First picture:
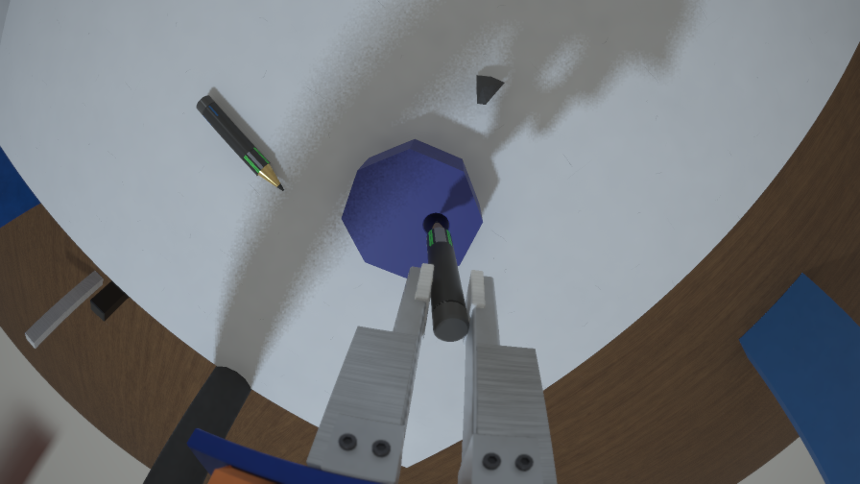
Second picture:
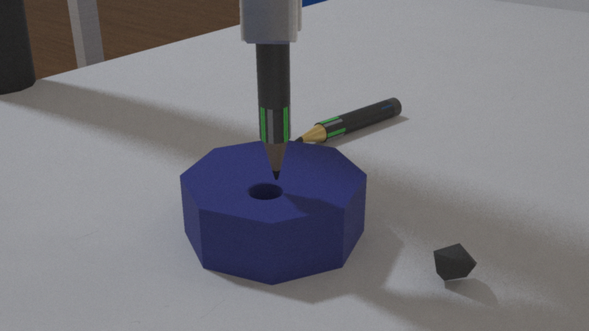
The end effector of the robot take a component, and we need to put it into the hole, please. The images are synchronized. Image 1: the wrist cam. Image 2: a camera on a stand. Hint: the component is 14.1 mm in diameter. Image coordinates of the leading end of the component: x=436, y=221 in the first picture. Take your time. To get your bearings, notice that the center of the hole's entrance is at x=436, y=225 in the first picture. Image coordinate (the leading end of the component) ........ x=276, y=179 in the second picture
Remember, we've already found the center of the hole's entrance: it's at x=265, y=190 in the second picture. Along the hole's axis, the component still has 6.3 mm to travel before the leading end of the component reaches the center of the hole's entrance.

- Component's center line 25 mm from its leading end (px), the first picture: x=439, y=240
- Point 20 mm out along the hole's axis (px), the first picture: x=434, y=239
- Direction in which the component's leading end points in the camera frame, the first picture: [-0.04, -0.46, 0.88]
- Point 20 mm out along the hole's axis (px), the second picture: x=264, y=152
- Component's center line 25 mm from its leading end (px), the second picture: x=275, y=131
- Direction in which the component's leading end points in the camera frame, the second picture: [0.01, 0.85, 0.52]
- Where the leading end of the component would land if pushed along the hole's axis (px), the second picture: x=276, y=191
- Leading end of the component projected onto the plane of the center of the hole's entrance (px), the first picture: x=436, y=217
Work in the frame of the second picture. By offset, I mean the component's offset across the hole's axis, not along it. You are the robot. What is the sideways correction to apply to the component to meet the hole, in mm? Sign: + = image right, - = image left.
-5.2 mm
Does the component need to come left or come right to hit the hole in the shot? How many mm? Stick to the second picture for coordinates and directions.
Left, 5.2 mm
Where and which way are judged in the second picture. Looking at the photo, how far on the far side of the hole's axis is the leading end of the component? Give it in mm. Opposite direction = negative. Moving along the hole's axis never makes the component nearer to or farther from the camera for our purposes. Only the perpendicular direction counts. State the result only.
-0.5
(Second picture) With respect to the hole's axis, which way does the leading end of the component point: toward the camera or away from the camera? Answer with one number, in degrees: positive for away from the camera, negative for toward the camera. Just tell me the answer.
6
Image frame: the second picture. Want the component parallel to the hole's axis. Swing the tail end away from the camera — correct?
Yes
